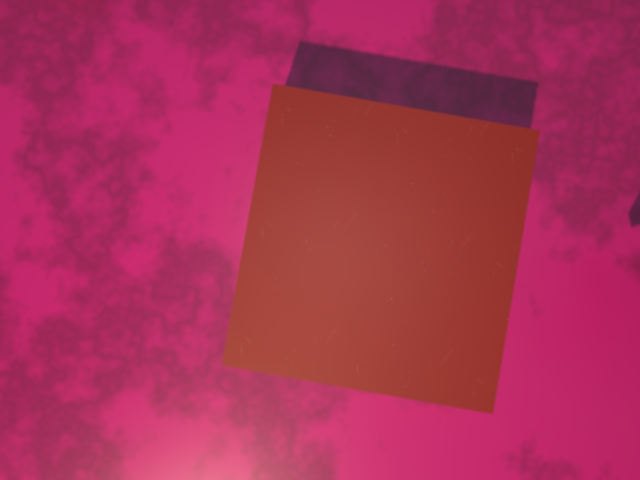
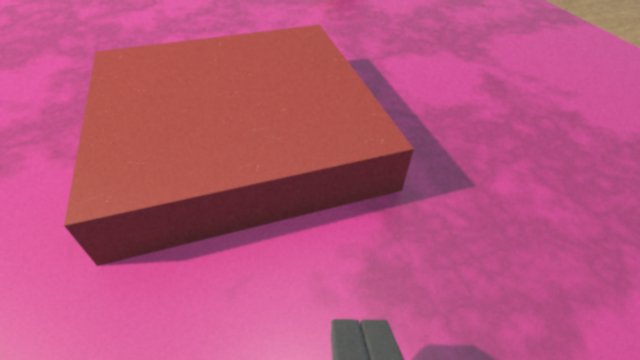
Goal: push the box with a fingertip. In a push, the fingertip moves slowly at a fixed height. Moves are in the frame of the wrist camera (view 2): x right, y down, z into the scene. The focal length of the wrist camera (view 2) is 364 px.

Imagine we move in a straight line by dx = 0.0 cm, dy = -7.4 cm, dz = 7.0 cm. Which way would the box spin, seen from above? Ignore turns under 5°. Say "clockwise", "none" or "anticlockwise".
anticlockwise

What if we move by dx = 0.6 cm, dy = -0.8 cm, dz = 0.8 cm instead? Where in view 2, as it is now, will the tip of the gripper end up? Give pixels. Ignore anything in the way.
(376, 296)

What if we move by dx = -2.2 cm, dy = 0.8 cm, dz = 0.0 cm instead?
(282, 357)

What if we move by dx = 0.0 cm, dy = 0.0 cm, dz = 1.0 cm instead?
(356, 318)
